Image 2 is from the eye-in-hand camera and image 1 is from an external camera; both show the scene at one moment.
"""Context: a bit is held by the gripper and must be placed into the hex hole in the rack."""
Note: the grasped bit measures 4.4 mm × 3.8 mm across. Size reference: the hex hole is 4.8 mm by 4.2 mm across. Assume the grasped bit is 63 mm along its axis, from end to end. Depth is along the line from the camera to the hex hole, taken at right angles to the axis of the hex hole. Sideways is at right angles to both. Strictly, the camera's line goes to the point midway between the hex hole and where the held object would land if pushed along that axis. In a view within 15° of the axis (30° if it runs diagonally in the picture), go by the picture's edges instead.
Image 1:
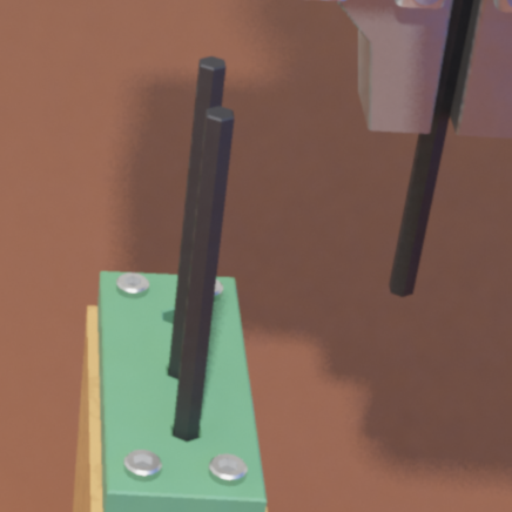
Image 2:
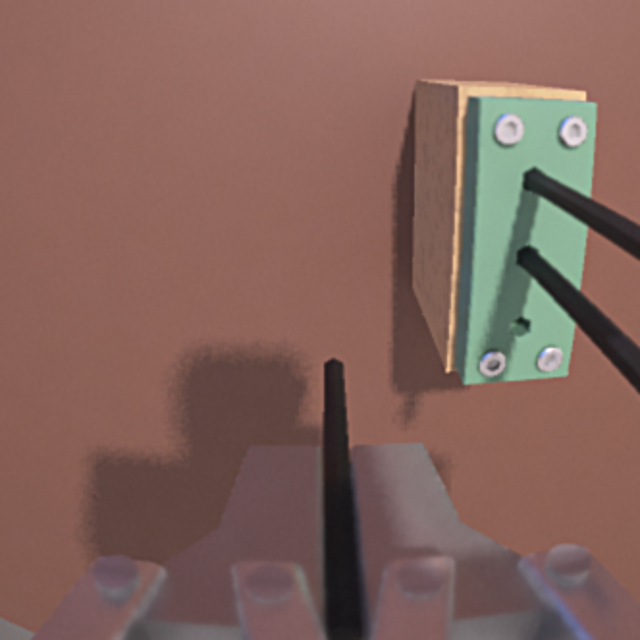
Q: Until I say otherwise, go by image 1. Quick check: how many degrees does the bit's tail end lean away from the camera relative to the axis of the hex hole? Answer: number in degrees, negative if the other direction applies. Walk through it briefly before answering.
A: If it were straight, the bit would be seen about 56° from end-on
It's seen about 54° from end-on
Its tail end leans 56 - 54 = 2° towards the camera, so its tip points away from the camera
Answer: -2
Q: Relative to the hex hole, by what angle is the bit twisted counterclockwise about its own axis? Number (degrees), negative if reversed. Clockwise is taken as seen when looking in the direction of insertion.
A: -1
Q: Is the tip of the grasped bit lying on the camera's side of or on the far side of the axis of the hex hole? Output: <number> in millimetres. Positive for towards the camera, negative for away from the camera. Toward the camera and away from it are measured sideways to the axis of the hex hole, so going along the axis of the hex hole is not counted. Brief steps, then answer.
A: Image 1: tip at [400, 290], hex hole at [175, 315]
Image 2: tip at [333, 367], hex hole at [520, 328]
Let g be the gap along the axis, d the offset away from image 1's camera, and s the offset to the right in image 1
s ≈ 37.0 mm
In image 1 it looks 8.7 mm out along the axis: 0.81 g + 0.58 d - 0.04 s = 8.7
In image 2 it looks -33.2 mm across the axis (right is positive): -0.75 d - 0.66 s = -33.2
Solving: g = 4.2 mm, d = 11.7 mm
Answer: -11.7
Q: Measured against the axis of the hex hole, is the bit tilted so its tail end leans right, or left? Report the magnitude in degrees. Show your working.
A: Tip at [400, 290]
50 mm back along its center line: [451, 38]
If it were straight, that would be at [446, 31]
The difference has a component of 5.6 px right
At about 6.56 px/mm, that's 5.6 / 6.56 = 0.9 mm
Its tail end leans asin(0.9 / 50) = 1° that way, so its tip points left
Answer: right, 1 deg
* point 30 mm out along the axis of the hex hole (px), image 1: [190, 166]
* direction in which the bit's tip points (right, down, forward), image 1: [-0.03, 0.84, 0.54]
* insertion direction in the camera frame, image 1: [-0.02, 0.87, 0.49]
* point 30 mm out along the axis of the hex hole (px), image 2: [576, 406]
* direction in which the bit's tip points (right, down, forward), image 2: [-0.05, -0.25, 0.97]
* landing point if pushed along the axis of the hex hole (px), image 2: [333, 356]
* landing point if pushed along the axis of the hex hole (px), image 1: [397, 311]
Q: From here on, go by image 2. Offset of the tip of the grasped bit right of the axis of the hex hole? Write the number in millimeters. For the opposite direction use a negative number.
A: -37.6
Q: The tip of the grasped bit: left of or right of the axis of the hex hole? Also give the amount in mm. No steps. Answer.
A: left, 37.6 mm
